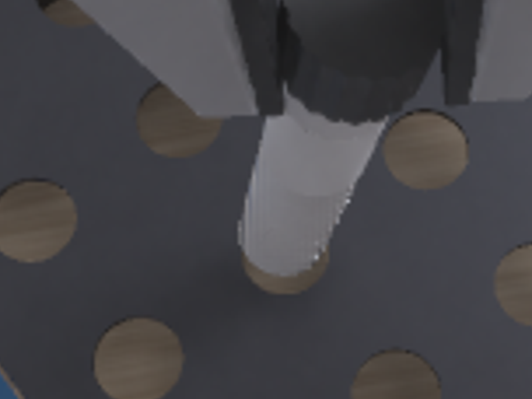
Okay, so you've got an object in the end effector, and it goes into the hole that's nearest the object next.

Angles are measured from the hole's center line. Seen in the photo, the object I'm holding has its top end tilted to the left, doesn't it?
No
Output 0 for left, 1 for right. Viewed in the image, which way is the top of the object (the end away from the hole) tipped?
1
